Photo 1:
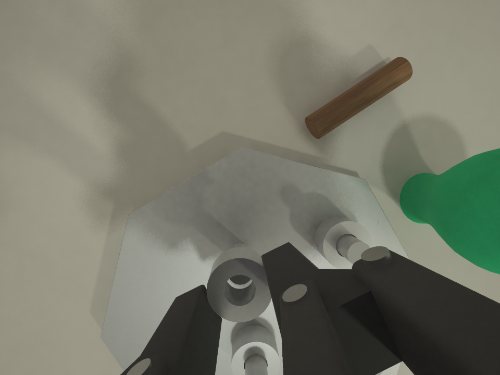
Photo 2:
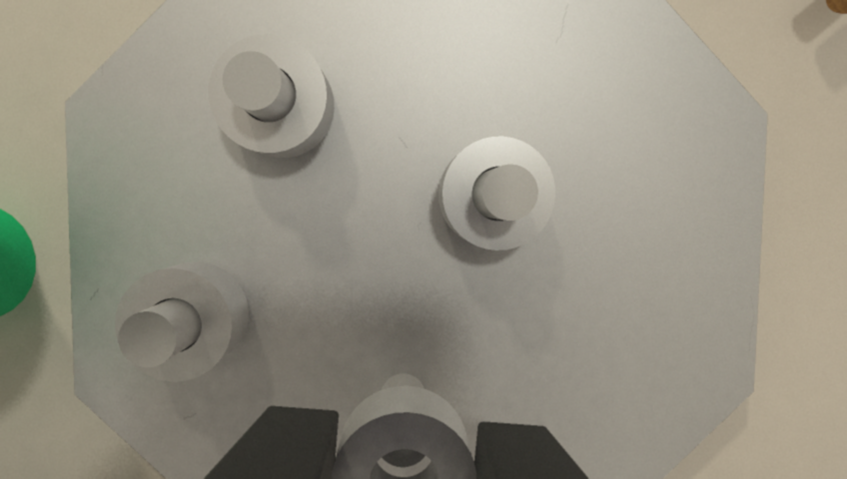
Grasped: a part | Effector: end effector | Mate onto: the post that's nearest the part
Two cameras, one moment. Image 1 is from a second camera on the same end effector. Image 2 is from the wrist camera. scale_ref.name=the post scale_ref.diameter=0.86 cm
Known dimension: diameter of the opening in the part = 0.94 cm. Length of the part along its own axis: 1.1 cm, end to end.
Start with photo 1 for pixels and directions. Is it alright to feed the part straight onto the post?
Yes. It's lined up and straight, so slide it straight on.
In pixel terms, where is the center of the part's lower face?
[239, 275]
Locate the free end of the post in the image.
[240, 272]
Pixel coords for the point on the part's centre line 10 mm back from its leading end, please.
[239, 289]
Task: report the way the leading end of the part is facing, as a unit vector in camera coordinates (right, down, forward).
[-0.04, -0.06, 1.00]
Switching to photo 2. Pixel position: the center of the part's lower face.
[404, 447]
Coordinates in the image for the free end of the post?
[403, 440]
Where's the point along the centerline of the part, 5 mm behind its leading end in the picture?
[404, 463]
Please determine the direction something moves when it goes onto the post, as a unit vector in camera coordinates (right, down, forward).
[-0.04, -0.07, 1.00]
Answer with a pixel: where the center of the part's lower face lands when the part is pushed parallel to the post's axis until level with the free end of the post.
[404, 441]
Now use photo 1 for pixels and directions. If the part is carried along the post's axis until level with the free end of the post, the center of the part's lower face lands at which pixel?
[239, 272]
